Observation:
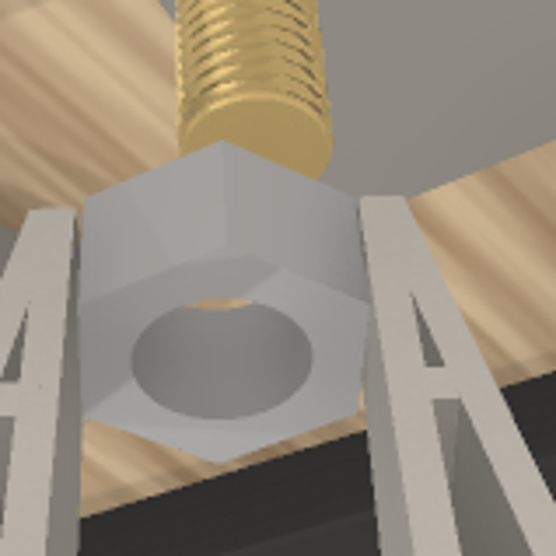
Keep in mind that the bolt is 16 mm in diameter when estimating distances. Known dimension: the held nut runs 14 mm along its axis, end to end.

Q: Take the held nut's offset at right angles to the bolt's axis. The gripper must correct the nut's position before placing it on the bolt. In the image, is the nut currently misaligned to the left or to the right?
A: To the left

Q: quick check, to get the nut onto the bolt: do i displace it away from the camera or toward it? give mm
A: toward the camera, 3.4 mm
